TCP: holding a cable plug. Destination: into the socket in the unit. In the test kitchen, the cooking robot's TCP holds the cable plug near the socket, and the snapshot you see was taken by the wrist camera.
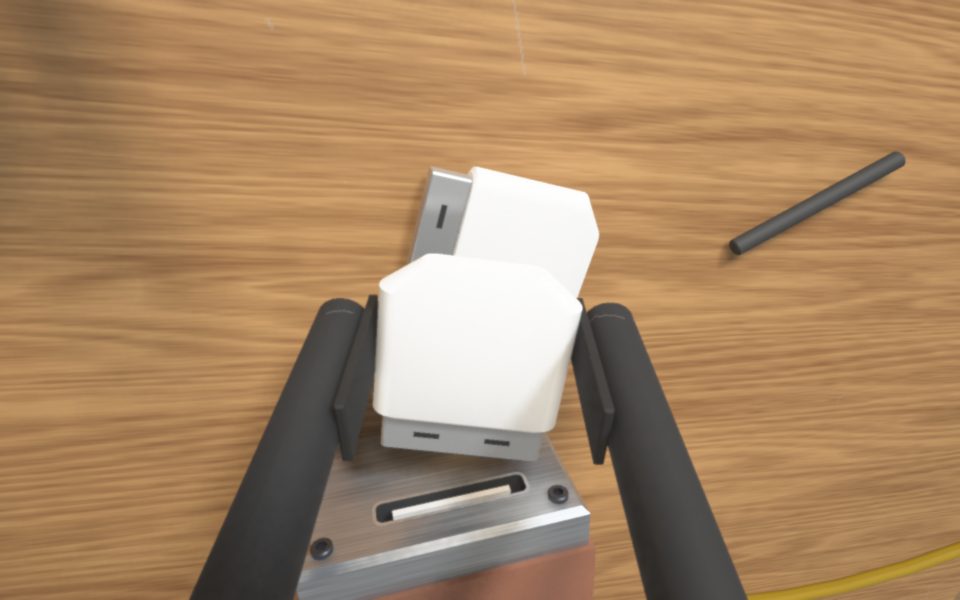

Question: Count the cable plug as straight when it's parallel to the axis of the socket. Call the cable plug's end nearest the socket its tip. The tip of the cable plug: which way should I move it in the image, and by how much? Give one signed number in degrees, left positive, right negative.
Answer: -10°
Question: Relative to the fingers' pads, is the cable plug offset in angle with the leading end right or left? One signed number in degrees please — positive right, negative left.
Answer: -6
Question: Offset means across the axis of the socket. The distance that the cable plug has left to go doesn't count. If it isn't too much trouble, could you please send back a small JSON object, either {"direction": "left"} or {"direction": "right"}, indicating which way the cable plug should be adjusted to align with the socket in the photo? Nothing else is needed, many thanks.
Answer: {"direction": "left"}
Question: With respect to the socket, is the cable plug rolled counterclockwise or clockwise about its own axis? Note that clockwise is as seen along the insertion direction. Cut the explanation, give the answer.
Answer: Clockwise
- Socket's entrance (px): (452, 497)
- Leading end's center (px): (459, 446)
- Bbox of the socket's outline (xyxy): [374, 473, 528, 524]
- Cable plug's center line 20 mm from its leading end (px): (470, 370)
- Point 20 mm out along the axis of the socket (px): (445, 428)
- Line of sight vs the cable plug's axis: 49°
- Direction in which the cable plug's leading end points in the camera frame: [-0.13, 0.89, 0.43]
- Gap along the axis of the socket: 14.1 mm
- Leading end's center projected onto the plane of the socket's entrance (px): (463, 494)
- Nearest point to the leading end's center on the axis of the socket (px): (447, 449)
